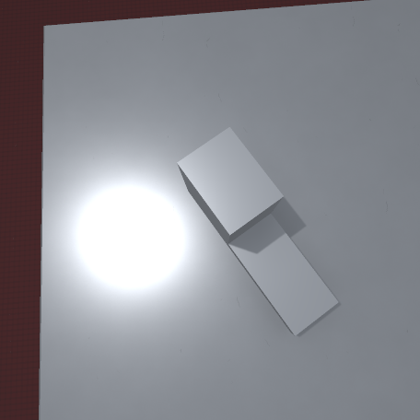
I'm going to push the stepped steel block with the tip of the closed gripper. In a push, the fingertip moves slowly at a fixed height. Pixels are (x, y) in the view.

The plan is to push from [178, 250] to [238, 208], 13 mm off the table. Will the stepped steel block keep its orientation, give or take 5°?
No.
